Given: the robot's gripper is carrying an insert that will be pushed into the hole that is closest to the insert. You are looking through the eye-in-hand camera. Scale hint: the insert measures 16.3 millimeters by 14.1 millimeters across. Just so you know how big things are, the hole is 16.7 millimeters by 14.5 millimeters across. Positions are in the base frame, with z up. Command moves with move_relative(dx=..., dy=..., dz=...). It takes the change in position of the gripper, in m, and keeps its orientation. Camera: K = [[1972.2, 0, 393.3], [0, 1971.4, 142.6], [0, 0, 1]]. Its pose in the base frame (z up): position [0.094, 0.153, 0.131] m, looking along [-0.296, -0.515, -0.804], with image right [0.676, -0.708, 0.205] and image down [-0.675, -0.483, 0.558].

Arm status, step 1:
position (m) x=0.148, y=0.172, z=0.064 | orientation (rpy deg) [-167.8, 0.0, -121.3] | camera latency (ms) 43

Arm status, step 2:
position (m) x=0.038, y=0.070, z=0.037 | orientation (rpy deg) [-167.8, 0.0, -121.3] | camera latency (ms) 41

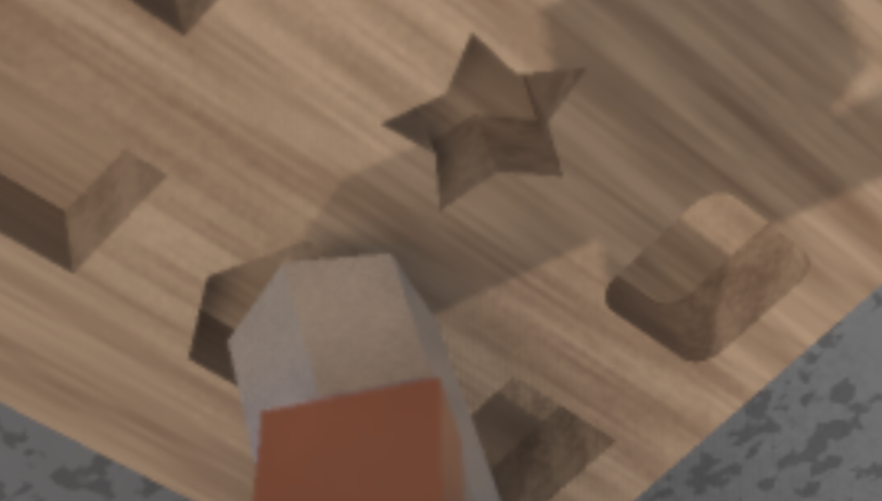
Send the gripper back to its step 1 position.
move_relative(dx=0.110, dy=0.102, dz=0.027)

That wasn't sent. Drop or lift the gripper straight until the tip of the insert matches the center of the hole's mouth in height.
move_relative(dx=0.000, dy=0.000, dz=-0.006)
